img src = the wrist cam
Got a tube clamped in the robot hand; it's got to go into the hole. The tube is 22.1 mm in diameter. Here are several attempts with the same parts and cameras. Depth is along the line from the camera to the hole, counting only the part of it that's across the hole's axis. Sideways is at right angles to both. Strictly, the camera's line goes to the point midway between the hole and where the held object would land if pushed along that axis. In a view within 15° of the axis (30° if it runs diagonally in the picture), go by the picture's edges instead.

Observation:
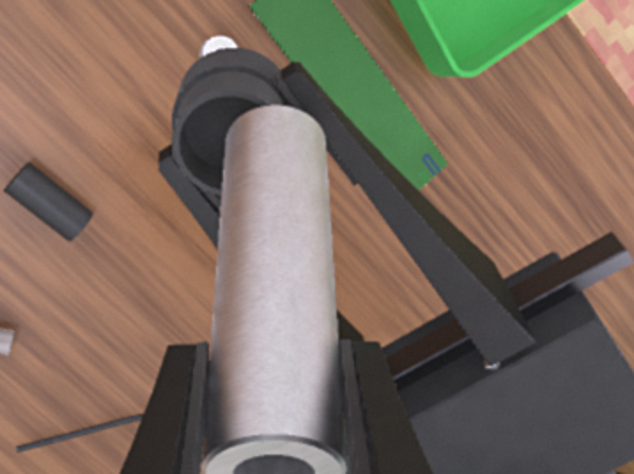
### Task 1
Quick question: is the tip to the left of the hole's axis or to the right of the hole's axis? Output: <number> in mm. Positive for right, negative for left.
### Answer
10.2
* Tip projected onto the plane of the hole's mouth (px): (275, 135)

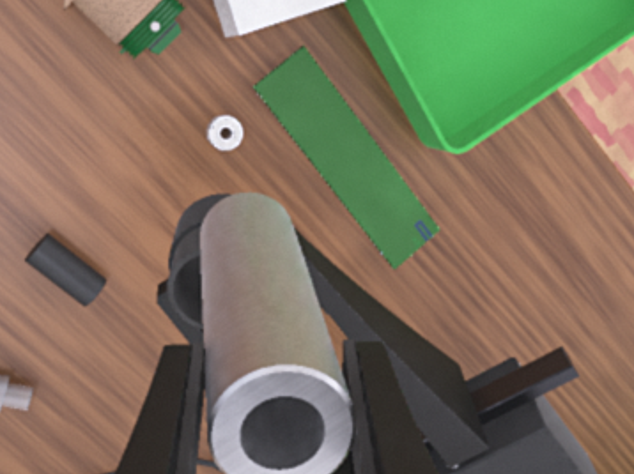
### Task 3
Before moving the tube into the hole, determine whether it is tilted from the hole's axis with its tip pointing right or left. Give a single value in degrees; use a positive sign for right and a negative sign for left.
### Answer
-6
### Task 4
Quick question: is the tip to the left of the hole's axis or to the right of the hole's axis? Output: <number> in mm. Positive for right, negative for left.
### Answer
5.7
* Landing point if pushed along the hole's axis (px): (250, 205)

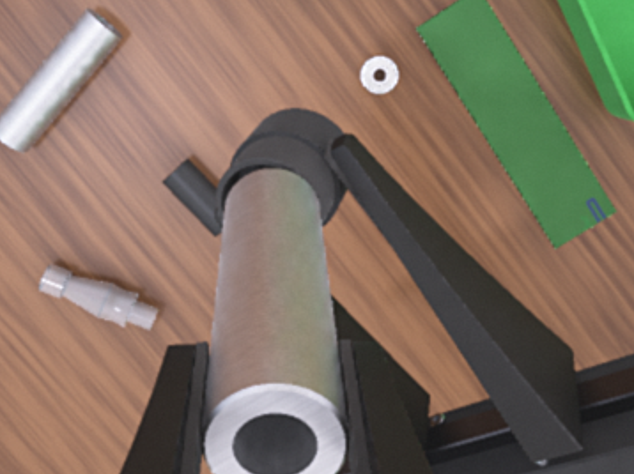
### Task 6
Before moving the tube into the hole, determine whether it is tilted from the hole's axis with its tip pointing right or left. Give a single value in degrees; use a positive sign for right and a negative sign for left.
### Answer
-15
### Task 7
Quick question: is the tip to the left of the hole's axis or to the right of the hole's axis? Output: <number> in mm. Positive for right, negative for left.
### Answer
1.3
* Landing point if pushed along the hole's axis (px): (276, 204)

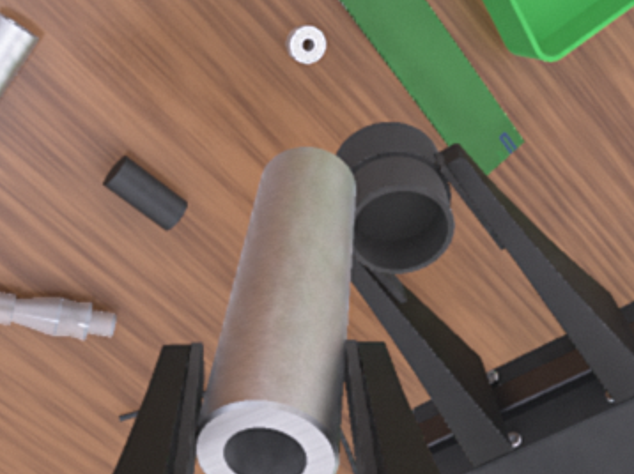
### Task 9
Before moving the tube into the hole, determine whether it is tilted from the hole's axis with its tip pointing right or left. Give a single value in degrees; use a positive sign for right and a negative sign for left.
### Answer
6
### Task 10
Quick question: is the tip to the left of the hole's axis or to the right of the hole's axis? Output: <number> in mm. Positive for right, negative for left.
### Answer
-20.0
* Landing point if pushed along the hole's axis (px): (307, 181)

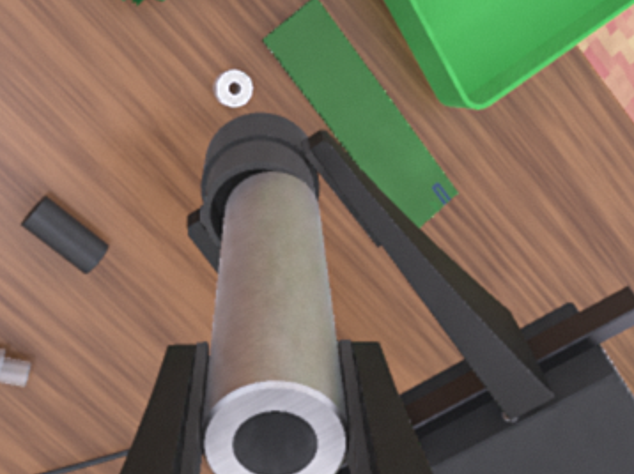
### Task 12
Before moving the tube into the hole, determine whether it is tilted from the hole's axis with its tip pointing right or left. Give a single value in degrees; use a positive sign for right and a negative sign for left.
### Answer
0
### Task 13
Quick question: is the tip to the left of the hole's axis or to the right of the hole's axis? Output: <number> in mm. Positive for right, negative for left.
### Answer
2.9
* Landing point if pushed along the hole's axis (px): (272, 214)

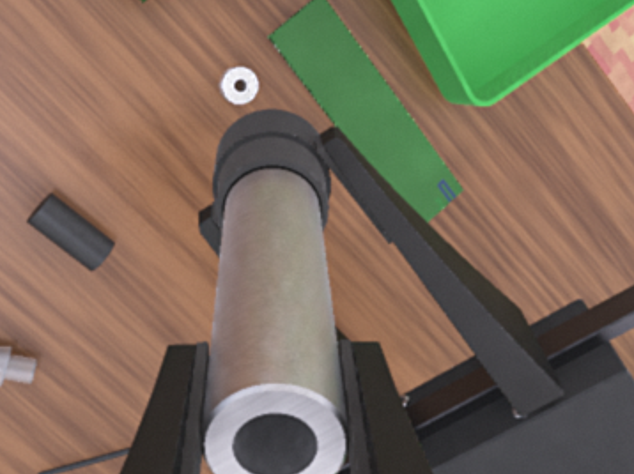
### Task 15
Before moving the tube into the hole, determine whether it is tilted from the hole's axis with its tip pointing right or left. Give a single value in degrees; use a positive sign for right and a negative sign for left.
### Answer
0
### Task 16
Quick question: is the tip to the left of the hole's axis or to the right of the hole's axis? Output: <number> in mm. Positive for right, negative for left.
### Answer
0.0
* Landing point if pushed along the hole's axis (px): (272, 211)

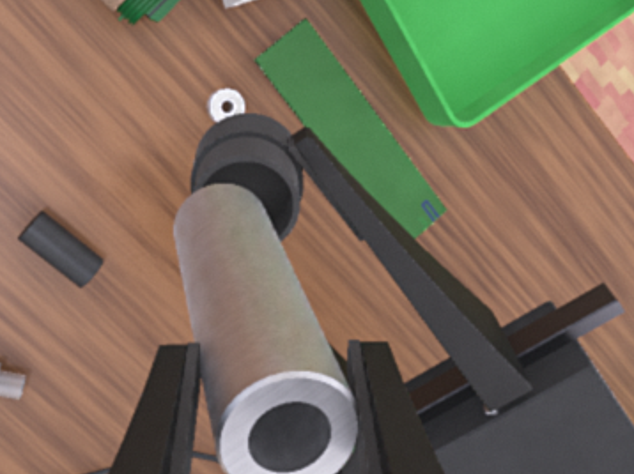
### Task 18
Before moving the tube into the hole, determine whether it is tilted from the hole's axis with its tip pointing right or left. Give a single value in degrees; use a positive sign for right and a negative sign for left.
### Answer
-10
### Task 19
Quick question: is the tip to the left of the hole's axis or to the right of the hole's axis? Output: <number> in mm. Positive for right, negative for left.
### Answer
-5.5
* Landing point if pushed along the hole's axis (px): (223, 208)

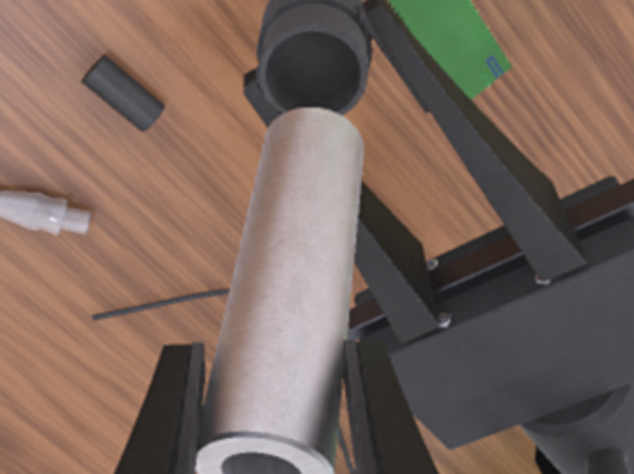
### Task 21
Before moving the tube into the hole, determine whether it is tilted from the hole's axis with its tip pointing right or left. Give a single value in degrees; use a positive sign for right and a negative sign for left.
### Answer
4
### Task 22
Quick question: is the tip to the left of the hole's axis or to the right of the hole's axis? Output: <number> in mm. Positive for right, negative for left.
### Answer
1.0
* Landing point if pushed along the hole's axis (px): (316, 94)
